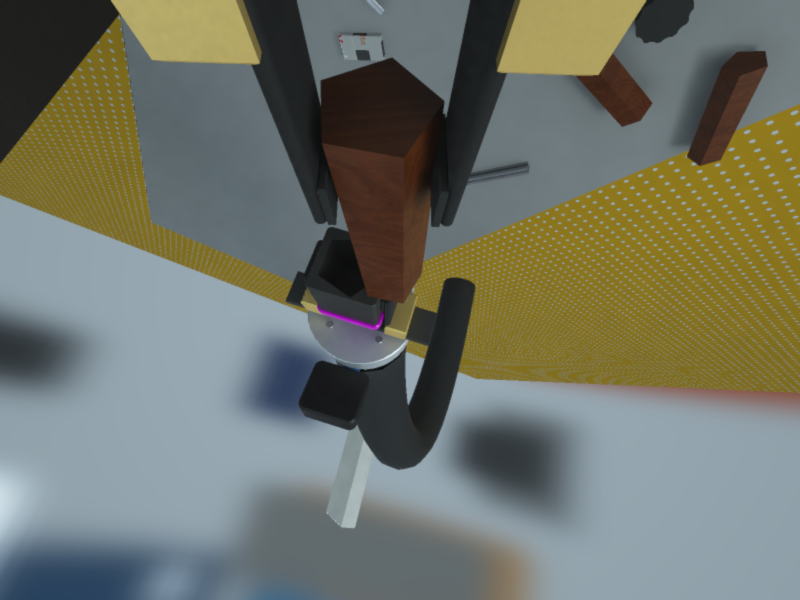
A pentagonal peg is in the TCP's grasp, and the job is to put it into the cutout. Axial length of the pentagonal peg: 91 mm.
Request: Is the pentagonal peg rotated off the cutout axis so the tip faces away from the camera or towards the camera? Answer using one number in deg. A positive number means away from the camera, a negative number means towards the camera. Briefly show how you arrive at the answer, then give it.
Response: Tip at (391, 277)
50 mm back along its center line: (386, 216)
If it were straight, that would be at (394, 219)
The difference has a component of 3.7 px away from the camera
At about 2.87 px/mm, that's 3.7 / 2.87 = 1.3 mm
Its back end leans asin(1.3 / 50) = 1° that way, so its tip points towards the camera
Answer: -1

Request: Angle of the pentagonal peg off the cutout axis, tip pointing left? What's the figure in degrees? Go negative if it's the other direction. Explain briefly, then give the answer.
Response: Tip at (391, 277)
50 mm back along its center line: (386, 216)
If it were straight, that would be at (394, 219)
The difference has a component of 8.1 px left
At about 3.22 px/mm, that's 8.1 / 3.22 = 2.5 mm
Its back end leans asin(2.5 / 50) = 3° that way, so its tip points right
Answer: -3

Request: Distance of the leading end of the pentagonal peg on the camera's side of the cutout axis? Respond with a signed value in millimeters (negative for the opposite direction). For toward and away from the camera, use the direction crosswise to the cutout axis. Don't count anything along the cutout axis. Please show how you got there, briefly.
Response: Tip at (391, 277), cutout at (350, 265)
Gap along the axis ≈ 0.9 mm
Pushed straight in, it lands at (391, 277)
Its miss has a component of 16.3 px towards the camera
Scale that way ≈ 2.06 px/mm
Offset = 16.3 / 2.06 = 7.9 mm
Answer: 7.9

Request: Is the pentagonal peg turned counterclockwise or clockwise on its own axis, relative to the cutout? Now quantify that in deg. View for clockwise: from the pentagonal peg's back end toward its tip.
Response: counterclockwise, 22°
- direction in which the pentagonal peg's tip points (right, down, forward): [0.01, 0.31, 0.95]
